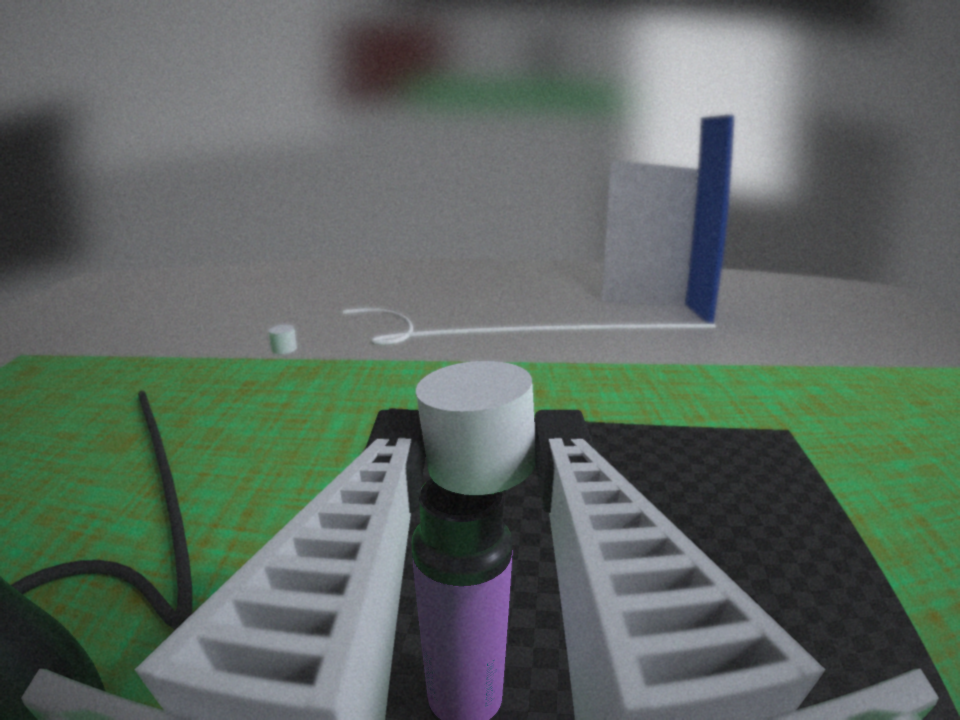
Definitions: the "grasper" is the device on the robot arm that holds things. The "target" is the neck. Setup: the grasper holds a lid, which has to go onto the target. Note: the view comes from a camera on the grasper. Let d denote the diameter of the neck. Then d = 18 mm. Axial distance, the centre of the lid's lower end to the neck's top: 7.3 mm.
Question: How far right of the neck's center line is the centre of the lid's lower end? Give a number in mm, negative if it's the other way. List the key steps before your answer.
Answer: Lower end at (482,463), neck at (461,493)
Gap along the axis ≈ 7.3 mm
Pushed straight on, it lands at (481,491)
Its miss has a component of 20.4 px right
Scale that way ≈ 4.75 px/mm
Offset = 20.4 / 4.75 = 4.3 mm
=> 4.3
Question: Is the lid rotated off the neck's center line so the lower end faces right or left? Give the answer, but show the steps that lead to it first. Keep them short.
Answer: Lower end at (482,463)
10 mm back along its center line: (477,420)
If it were straight, that would be at (482,420)
The difference has a component of 5.1 px left
At about 5.13 px/mm, that's 5.1 / 5.13 = 1.0 mm
Its tail end leans asin(1.0 / 10) = 6° that way, so its lower end points right
=> right
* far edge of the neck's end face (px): (462,469)
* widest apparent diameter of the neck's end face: 85 px
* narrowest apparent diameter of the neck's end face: 51 px
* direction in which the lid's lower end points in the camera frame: [0.09, 0.92, 0.38]
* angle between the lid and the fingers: 90°
